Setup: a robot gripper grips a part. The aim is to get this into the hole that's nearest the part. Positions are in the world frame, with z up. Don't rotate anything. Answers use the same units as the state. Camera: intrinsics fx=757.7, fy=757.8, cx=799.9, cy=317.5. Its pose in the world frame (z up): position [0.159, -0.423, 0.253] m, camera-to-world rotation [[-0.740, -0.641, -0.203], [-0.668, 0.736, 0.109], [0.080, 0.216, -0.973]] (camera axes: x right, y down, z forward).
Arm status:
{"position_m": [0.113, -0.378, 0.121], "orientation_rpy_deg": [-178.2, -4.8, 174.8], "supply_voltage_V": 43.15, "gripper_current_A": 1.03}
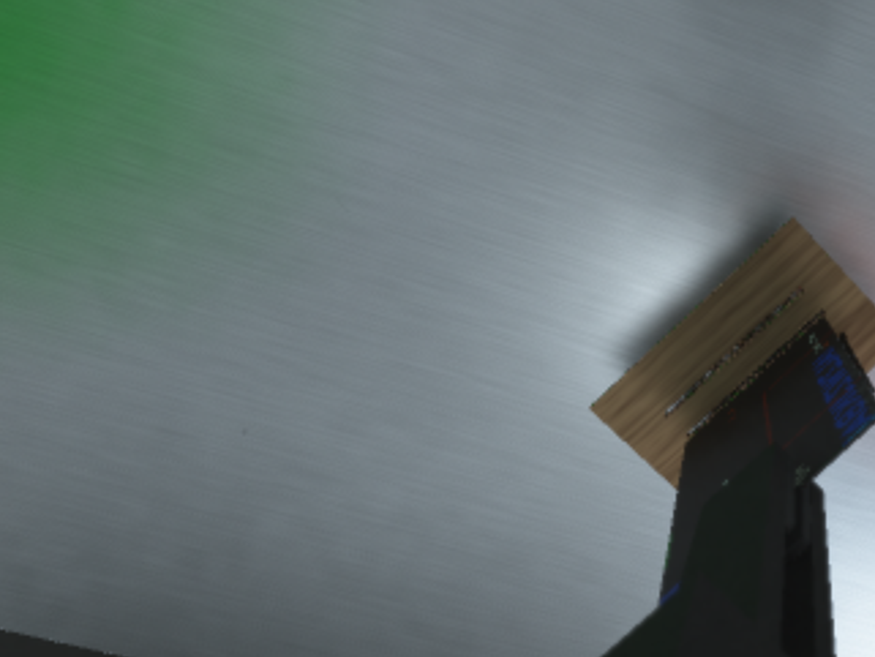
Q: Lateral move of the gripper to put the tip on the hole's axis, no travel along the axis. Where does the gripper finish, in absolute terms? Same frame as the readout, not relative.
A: [0.113, -0.378, 0.121]
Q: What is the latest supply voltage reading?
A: 43.15 V
